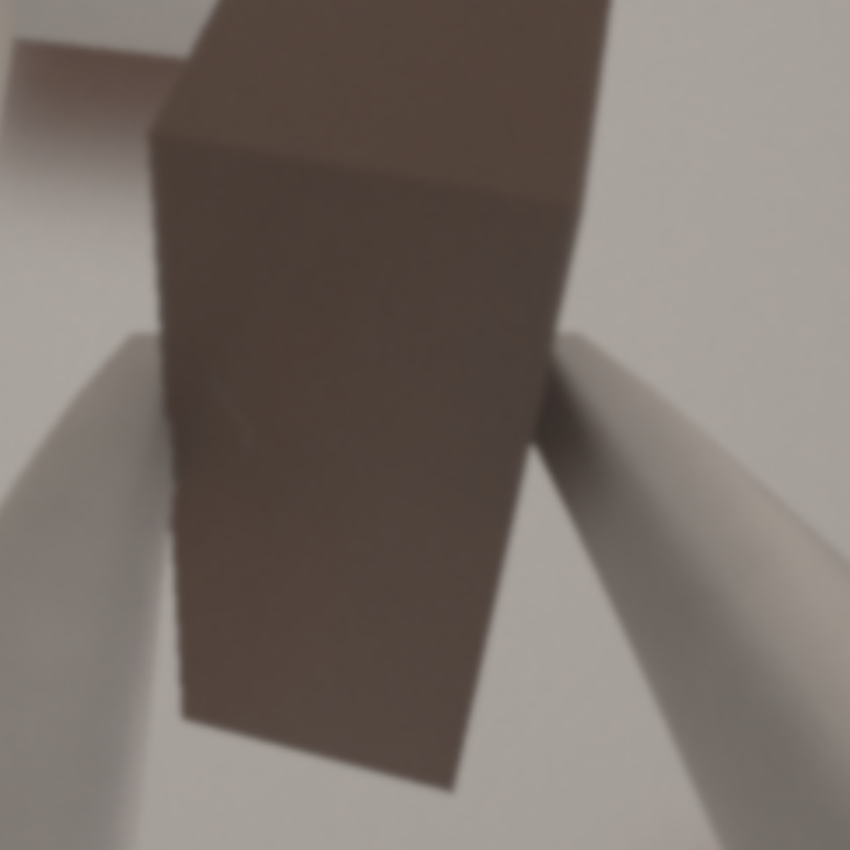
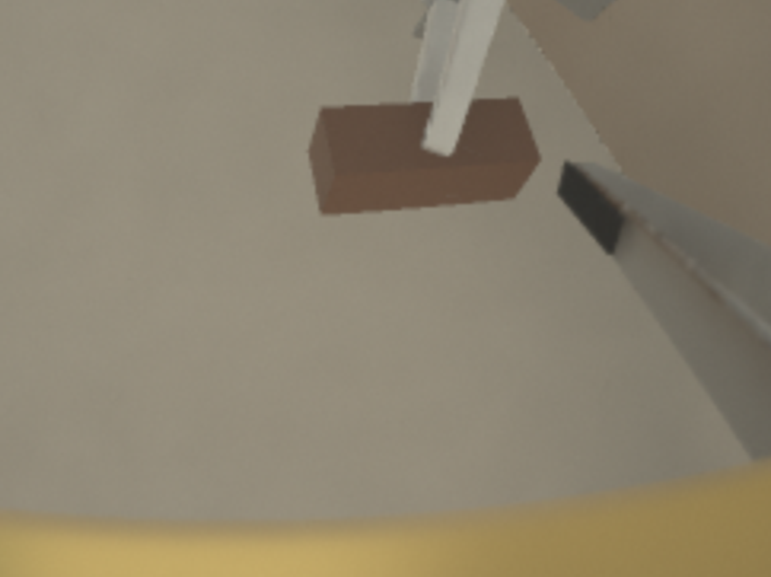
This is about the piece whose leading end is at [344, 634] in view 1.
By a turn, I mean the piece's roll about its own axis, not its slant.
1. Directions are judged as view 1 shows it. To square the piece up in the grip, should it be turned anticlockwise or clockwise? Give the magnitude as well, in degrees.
Anticlockwise, 16°

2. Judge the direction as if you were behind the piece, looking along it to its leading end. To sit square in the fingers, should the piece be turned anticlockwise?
Yes

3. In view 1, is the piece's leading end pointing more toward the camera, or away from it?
Away

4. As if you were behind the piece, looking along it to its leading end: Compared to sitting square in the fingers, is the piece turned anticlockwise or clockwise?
Clockwise

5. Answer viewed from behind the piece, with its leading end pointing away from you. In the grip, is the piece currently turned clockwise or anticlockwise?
Clockwise
